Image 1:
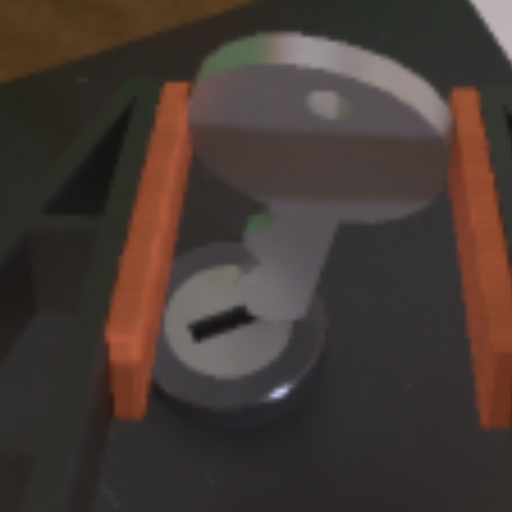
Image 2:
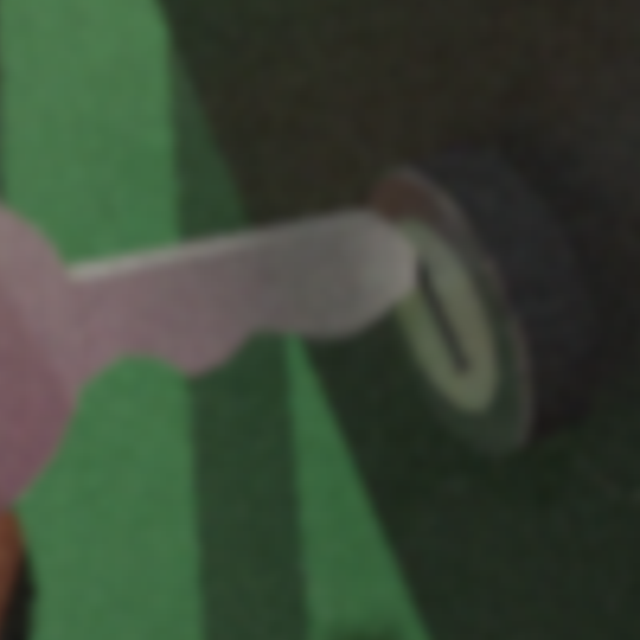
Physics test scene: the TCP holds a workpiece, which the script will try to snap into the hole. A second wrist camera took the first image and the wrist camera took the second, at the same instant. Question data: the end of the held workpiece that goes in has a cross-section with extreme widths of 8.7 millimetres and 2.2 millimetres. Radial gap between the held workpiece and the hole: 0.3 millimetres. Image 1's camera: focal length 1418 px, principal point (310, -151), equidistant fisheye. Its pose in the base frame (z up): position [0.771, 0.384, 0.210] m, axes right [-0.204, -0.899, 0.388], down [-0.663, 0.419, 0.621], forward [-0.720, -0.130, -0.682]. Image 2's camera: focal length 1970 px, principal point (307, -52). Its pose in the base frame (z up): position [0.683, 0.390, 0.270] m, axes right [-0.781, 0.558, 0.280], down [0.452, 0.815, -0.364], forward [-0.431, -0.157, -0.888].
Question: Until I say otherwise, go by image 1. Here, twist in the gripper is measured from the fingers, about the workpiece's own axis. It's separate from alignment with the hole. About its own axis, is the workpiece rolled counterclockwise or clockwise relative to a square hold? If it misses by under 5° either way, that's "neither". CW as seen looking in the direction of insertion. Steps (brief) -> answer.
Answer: Across its tip, its midline runs from (254, 307) to (276, 313)
Square in the fingers, that would run from (253, 309) to (276, 311)
So it's rolled about 11° clockwise
Final answer: clockwise
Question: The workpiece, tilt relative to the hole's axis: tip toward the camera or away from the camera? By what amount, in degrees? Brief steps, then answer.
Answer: Tip at (265, 310)
50 mm back along its center line: (339, 65)
If it were straight, that would be at (234, 35)
The difference has a component of 36.7 px toward the camera
At about 9.02 px/mm, that's 36.7 / 9.02 = 4.1 mm
Its rear end leans asin(4.1 / 50) = 5° that way, so its tip points away from the camera
Final answer: 5° away
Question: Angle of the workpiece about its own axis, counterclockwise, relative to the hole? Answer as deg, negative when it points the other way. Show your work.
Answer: Across its tip, its midline runs from (254, 307) to (276, 313)
Matched to the hole, that would run from (254, 313) to (275, 307)
So it's rolled about 35° clockwise
Final answer: -35
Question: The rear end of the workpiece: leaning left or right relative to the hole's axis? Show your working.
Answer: Tip at (265, 310)
50 mm back along its center line: (339, 65)
If it were straight, that would be at (234, 35)
The difference has a component of 99.3 px right
At about 11.6 px/mm, that's 99.3 / 11.6 = 8.6 mm
Its rear end leans asin(8.6 / 50) = 10° that way, so its tip points left
Final answer: right
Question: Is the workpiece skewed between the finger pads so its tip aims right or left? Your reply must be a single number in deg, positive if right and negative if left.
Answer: -8
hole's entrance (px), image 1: (228, 320)
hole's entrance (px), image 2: (439, 314)
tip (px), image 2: (409, 263)
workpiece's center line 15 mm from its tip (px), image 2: (225, 302)
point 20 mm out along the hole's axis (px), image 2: (196, 417)
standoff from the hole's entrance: 0.9 mm
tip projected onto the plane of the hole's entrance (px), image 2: (420, 258)
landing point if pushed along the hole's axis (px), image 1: (265, 314)
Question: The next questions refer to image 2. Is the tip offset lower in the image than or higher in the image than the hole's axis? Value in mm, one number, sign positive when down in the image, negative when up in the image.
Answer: -4.3
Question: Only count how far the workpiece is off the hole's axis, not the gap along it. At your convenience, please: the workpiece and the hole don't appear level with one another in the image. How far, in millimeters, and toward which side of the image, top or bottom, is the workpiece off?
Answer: Toward the top, 4.3 mm
